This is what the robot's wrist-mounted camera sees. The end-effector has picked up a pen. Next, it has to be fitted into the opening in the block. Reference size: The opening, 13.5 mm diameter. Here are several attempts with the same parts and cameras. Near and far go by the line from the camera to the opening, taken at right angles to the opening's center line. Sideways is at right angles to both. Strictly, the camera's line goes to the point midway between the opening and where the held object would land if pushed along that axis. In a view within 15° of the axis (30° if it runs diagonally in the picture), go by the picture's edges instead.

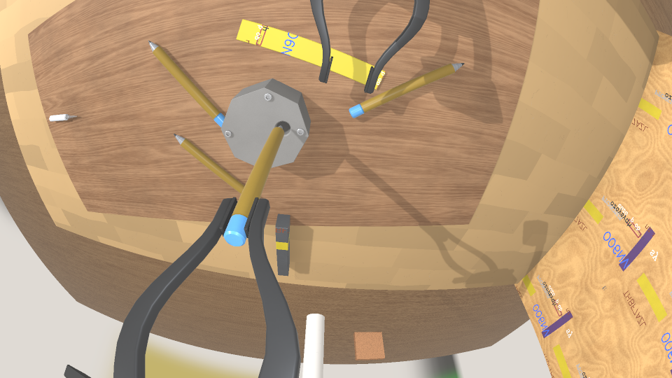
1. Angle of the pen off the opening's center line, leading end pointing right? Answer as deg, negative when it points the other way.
2
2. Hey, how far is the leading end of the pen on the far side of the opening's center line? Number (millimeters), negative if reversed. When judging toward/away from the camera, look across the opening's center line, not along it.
-5.5
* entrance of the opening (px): [283, 128]
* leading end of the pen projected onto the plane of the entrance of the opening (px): [282, 122]
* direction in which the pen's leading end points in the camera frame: [0.00, -0.61, 0.80]
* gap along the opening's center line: 6.7 mm

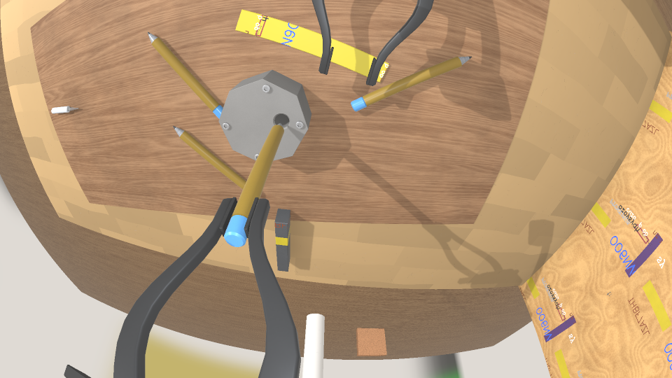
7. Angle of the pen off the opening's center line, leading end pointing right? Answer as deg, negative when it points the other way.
0
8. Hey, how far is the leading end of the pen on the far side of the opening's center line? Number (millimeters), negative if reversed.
0.3
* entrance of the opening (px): [281, 121]
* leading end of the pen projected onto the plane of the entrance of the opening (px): [281, 121]
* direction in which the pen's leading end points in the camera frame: [0.00, -0.62, 0.78]
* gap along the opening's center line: 3.1 mm

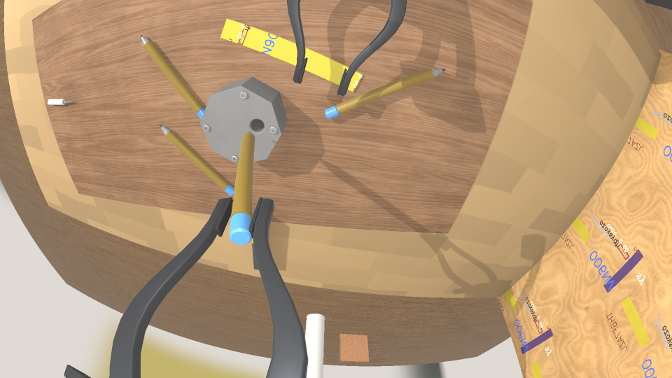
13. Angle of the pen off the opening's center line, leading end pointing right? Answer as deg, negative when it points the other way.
-14
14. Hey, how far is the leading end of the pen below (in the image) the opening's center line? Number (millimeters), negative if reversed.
-1.1
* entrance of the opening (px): [257, 126]
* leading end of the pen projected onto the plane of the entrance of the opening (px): [254, 125]
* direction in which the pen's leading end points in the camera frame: [-0.25, -0.56, 0.79]
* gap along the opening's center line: 14.8 mm

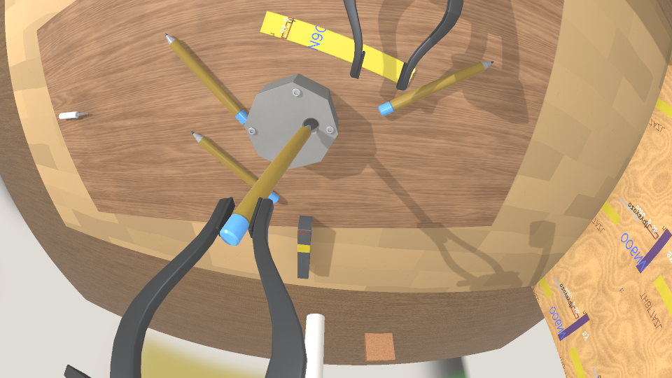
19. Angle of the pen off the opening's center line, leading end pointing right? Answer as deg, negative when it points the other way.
12
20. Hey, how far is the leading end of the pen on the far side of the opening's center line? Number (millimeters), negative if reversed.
-1.6
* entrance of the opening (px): [311, 126]
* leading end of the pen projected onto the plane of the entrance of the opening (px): [310, 124]
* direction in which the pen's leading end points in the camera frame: [0.22, -0.60, 0.77]
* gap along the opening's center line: 1.4 mm

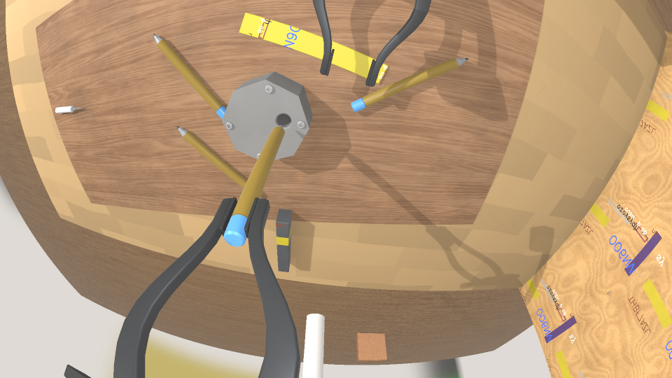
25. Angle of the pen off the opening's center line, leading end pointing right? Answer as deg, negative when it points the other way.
0
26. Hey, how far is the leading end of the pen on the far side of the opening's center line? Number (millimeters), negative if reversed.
-0.1
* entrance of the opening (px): [283, 121]
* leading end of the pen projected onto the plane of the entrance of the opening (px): [283, 121]
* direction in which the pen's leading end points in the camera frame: [0.00, -0.61, 0.79]
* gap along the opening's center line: 9.3 mm

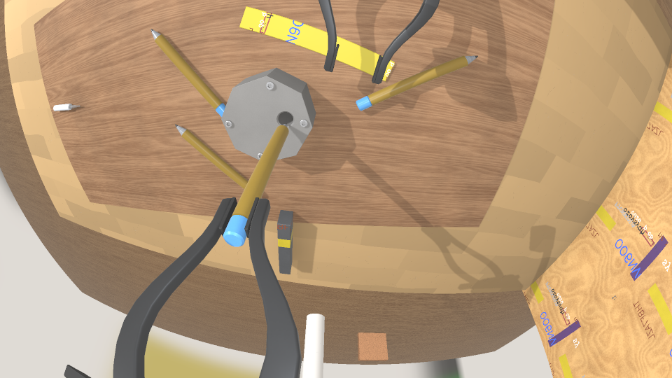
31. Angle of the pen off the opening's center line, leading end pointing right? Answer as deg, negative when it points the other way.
1
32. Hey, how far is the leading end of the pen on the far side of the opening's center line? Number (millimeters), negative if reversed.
3.2
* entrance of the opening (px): [285, 119]
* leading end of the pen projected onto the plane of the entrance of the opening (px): [286, 123]
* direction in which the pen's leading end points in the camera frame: [0.04, -0.62, 0.79]
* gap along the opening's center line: 0.2 mm

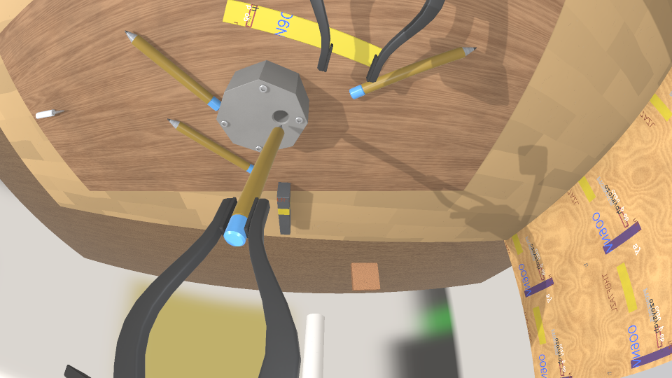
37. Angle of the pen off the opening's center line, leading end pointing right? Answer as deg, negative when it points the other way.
7
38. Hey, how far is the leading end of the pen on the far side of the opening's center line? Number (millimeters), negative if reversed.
5.1
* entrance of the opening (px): [280, 117]
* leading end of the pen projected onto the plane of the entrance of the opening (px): [281, 122]
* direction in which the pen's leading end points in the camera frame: [0.00, -0.61, 0.80]
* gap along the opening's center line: 5.1 mm

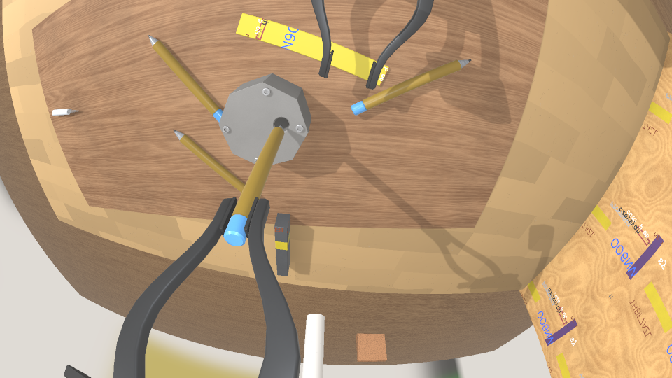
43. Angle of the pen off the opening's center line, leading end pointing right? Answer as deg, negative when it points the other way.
0
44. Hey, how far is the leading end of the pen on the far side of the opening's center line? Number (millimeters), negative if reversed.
0.0
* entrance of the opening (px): [281, 125]
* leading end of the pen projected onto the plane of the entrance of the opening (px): [281, 125]
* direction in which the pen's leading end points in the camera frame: [0.00, -0.61, 0.80]
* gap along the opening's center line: 1.6 mm
